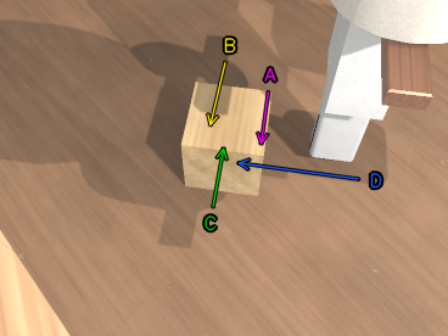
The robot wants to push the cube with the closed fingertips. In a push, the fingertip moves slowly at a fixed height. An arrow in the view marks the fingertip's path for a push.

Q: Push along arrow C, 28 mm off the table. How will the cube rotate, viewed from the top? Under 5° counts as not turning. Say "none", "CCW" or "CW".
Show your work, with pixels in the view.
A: The push goes from (213, 206) to (223, 148).
In the view, it goes mostly up.
The center of mass is at (227, 140). Projected to the push's height, it's at (227, 126).
The push's line passes through the center of mass.
Pushing up, through the center of mass, slides it with almost no turn.
Answer: none
